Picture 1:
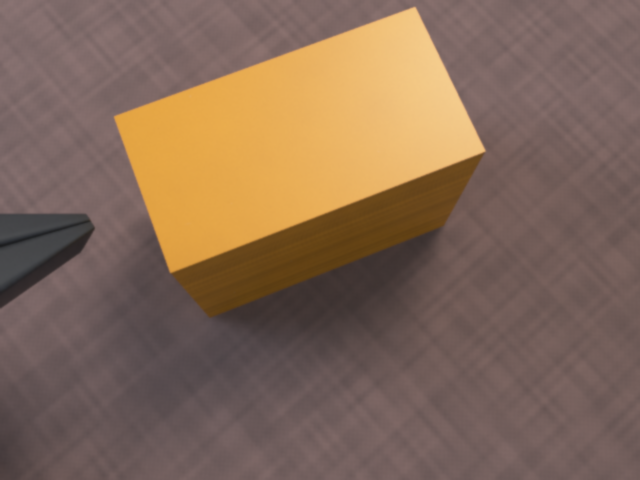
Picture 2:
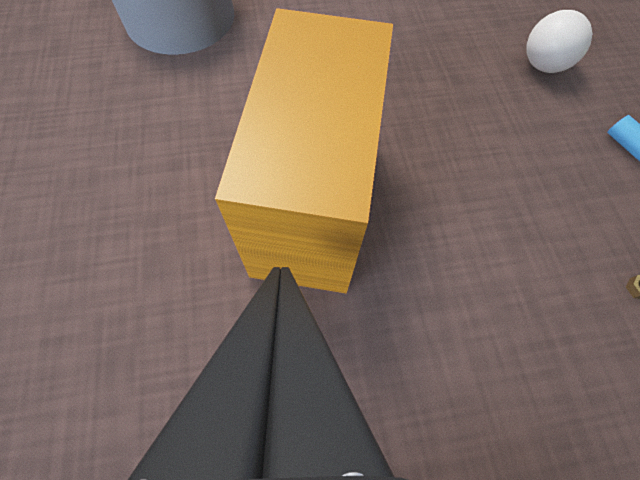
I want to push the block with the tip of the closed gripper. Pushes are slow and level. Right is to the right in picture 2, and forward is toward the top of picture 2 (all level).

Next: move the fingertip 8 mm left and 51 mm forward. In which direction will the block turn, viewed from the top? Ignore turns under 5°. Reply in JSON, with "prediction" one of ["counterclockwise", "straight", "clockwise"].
{"prediction": "clockwise"}

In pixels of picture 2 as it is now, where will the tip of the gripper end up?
(269, 175)

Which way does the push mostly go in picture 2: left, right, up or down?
up

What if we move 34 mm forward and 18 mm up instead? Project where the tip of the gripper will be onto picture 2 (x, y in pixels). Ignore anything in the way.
(282, 185)

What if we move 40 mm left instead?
(178, 283)

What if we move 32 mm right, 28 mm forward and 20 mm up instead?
(365, 195)

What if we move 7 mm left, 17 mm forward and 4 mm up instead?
(265, 239)
